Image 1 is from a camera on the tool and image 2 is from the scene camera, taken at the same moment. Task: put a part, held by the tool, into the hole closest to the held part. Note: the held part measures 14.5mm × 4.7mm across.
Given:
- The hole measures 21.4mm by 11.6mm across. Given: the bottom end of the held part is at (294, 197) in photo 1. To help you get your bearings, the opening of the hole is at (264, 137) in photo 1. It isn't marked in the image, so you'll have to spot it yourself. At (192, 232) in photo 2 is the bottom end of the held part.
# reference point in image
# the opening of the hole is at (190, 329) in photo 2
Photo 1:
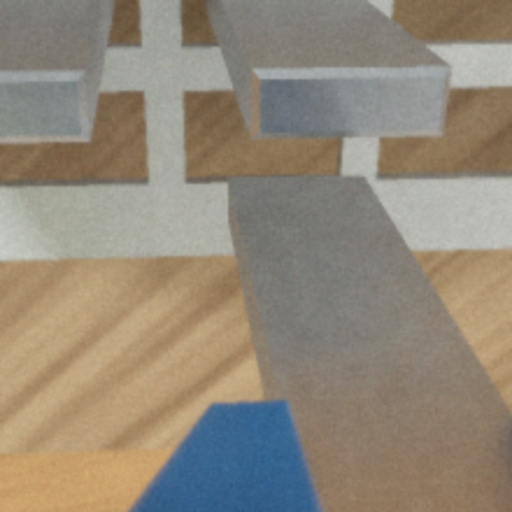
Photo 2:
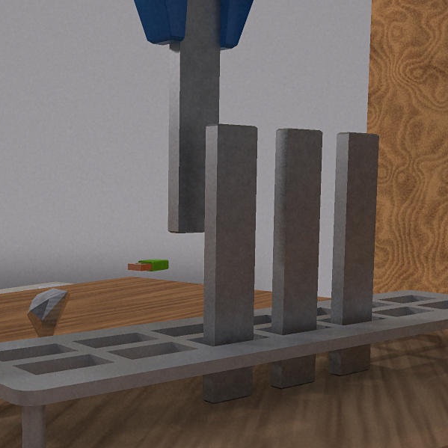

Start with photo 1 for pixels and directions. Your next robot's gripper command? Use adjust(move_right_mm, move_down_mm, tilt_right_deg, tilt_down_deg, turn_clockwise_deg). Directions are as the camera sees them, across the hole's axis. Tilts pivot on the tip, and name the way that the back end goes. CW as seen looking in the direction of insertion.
adjust(-0.4, 0.9, 0, 0, 0)
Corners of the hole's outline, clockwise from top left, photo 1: (182, 90), (347, 88), (340, 180), (185, 183)
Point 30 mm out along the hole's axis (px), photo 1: (292, 210)
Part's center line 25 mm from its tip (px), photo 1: (330, 287)
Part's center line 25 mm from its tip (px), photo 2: (193, 144)
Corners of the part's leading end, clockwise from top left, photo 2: (170, 232), (206, 231), (214, 231), (178, 233)
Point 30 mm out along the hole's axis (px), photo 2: (191, 227)
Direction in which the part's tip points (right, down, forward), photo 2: [-0.01, 0.99, 0.13]
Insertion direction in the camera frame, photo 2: [-0.01, 0.99, 0.13]
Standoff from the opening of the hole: 28.6 mm
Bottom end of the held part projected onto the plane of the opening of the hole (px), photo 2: (191, 330)
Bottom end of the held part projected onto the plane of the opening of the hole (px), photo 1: (267, 129)
